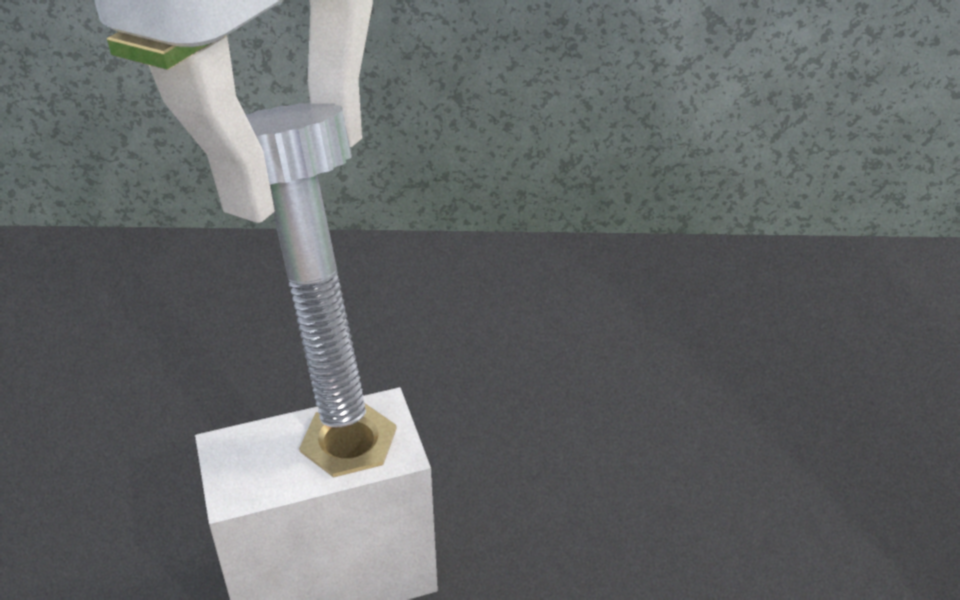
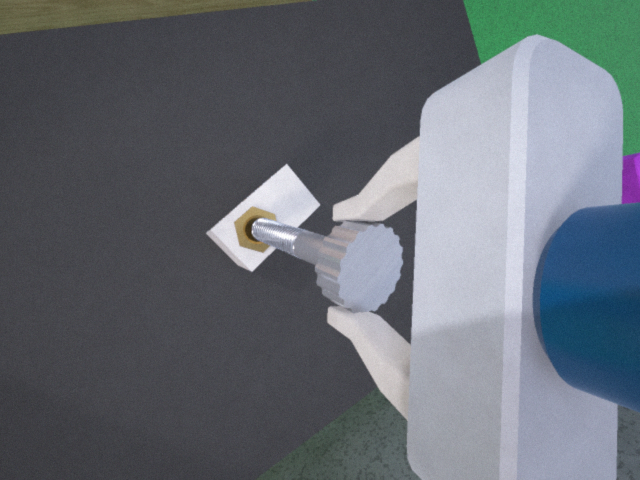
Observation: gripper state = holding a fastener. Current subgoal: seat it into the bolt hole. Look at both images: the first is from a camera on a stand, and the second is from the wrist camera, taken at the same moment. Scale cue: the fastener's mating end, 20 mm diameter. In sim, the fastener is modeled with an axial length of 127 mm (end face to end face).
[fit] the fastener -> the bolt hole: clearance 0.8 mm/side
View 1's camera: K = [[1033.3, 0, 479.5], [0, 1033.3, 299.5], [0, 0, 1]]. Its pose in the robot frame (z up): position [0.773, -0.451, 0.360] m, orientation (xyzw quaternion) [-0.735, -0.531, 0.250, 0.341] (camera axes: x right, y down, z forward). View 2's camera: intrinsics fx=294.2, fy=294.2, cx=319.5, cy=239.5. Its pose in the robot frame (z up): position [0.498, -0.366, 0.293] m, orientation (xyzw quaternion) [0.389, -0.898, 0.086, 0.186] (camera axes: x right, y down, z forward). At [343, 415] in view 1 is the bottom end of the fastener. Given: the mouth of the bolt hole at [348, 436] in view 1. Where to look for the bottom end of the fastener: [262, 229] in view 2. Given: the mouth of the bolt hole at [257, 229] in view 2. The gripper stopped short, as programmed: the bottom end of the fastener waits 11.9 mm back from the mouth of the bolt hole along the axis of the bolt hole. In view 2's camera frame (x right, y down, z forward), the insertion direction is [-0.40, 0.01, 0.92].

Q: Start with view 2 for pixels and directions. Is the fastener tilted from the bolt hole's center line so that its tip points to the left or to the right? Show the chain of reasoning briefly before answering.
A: Tip at [262, 229]
50 mm back along its center line: [293, 240]
If it were straight, that would be at [278, 226]
The difference has a component of 16.4 px to the right
At about 1.37 px/mm, that's 16.4 / 1.37 = 12.0 mm
Its rear end leans asin(12.0 / 50) = 14° that way, so its tip points to the left
=> left

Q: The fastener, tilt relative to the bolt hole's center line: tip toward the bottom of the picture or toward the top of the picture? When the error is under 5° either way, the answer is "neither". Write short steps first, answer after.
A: Tip at [262, 229]
50 mm back along its center line: [293, 240]
If it were straight, that would be at [278, 226]
The difference has a component of 14.3 px toward the bottom of the picture
At about 1.42 px/mm, that's 14.3 / 1.42 = 10.1 mm
Its rear end leans asin(10.1 / 50) = 12° that way, so its tip points toward the top of the picture
=> up
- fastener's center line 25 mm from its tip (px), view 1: [331, 363]
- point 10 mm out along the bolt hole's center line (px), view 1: [346, 420]
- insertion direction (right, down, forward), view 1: [0.01, 0.77, 0.64]
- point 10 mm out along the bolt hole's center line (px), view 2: [260, 229]
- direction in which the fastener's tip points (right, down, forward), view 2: [-0.60, -0.19, 0.78]
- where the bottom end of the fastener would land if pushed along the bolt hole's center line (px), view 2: [259, 229]
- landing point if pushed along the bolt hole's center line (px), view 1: [345, 435]

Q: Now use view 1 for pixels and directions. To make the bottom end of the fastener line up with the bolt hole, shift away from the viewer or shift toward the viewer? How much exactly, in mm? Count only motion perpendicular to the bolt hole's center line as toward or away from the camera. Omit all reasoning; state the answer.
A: toward, 0.8 mm
